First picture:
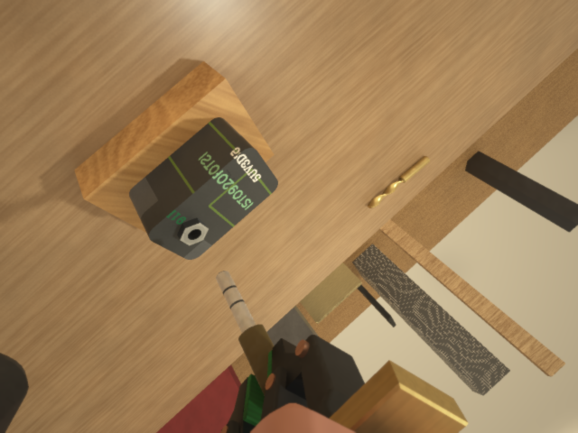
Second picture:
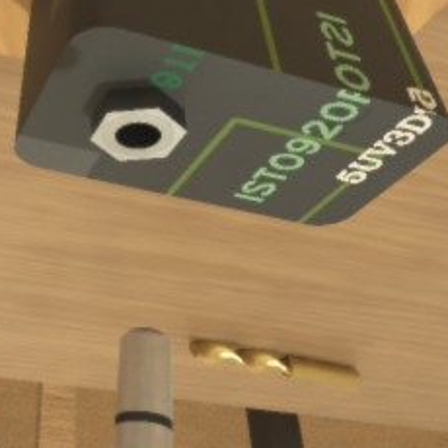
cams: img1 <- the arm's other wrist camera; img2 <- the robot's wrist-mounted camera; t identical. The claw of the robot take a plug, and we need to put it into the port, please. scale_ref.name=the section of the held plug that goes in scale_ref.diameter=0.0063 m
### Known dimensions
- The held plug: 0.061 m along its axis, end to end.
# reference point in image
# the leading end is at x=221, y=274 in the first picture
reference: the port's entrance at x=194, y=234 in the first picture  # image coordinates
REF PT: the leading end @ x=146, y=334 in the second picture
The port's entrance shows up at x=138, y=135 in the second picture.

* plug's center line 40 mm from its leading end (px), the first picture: x=262, y=356
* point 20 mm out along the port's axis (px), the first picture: x=211, y=262
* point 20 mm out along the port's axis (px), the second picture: x=143, y=268
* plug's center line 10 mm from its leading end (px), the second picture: x=143, y=430
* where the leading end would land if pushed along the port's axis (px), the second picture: x=137, y=142
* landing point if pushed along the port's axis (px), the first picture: x=197, y=234
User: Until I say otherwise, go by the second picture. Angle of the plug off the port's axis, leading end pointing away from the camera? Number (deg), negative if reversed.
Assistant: 1
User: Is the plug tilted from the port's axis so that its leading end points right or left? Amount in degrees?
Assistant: right, 4 degrees
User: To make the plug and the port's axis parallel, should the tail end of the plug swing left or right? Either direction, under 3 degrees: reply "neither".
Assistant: right
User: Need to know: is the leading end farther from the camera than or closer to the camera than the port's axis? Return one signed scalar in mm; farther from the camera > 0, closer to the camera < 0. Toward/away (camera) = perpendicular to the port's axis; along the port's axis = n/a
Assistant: 2
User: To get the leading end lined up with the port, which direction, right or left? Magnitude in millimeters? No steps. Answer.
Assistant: 0 mm
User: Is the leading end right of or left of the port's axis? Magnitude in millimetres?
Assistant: 0 mm
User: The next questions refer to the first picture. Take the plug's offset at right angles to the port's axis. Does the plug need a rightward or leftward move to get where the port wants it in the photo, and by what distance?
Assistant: Leftward, 1 mm
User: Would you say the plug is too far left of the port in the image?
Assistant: No
